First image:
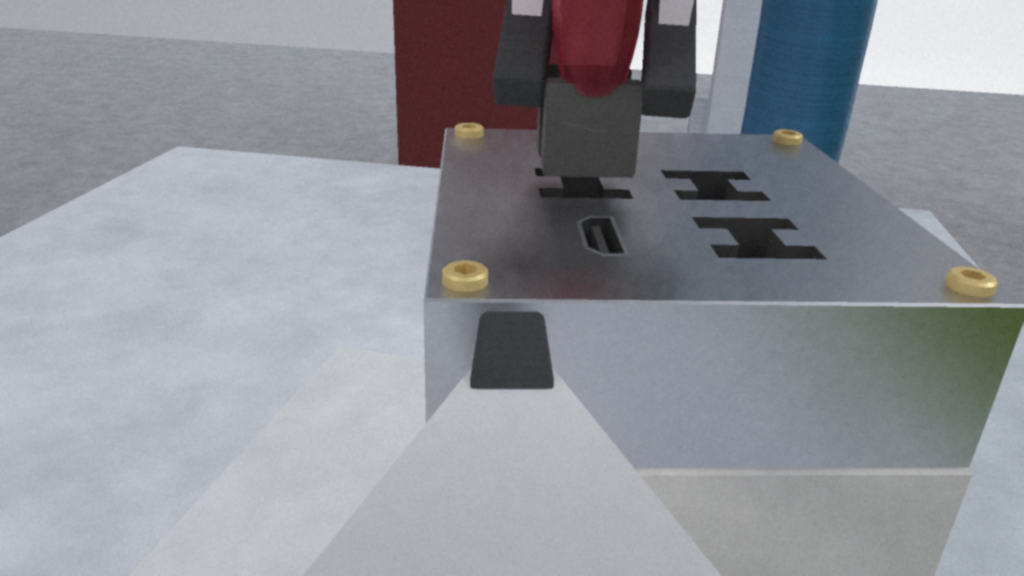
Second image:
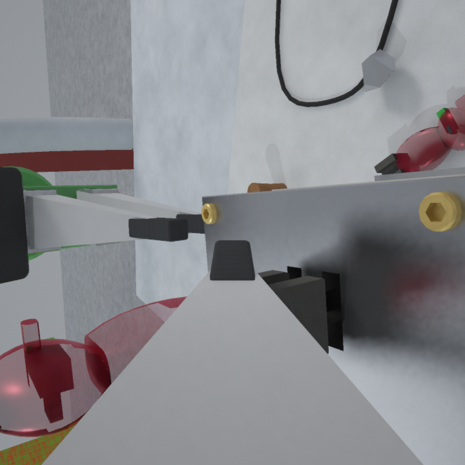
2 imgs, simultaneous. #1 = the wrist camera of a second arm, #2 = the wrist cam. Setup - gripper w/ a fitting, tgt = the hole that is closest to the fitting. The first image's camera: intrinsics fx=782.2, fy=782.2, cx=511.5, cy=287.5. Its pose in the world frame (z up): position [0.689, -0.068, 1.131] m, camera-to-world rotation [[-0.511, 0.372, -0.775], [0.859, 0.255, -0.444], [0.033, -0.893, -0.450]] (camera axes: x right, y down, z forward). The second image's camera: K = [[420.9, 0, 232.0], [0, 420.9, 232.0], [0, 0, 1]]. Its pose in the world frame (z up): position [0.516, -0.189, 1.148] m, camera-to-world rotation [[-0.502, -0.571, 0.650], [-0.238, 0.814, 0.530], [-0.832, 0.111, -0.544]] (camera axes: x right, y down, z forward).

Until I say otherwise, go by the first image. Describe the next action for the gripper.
It's lined up and straight, so slide it straight in.
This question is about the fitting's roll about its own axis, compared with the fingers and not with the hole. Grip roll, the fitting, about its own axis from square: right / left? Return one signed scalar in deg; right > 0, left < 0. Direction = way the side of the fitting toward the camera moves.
9
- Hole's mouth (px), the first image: (581, 182)
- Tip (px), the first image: (583, 163)
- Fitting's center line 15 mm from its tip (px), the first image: (589, 82)
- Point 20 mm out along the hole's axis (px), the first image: (589, 75)
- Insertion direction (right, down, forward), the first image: [-0.03, 0.89, 0.45]
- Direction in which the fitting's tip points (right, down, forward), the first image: [-0.03, 0.89, 0.45]
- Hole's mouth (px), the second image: (313, 305)
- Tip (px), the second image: (301, 309)
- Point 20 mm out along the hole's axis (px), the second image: (242, 326)
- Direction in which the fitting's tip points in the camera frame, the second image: [0.83, -0.11, 0.54]
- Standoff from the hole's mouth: 3.8 mm
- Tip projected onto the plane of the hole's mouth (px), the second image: (313, 305)
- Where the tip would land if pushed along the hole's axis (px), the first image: (581, 182)
